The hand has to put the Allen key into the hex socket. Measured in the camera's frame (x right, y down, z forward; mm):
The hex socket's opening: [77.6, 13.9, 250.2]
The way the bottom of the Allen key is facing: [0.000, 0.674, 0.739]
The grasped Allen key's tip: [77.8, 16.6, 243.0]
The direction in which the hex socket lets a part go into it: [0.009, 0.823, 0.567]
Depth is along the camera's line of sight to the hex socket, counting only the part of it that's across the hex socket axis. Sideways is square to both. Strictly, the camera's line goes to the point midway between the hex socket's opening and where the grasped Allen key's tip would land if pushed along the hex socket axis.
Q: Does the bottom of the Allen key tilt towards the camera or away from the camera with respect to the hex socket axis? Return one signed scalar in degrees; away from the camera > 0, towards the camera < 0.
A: 12
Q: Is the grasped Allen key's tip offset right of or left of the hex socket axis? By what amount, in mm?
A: right, 3.0 mm
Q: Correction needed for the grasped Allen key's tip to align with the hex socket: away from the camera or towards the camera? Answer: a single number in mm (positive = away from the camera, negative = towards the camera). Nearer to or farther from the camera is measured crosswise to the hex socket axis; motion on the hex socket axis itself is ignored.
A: 6.8
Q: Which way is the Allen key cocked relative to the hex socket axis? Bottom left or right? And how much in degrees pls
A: left, 5°
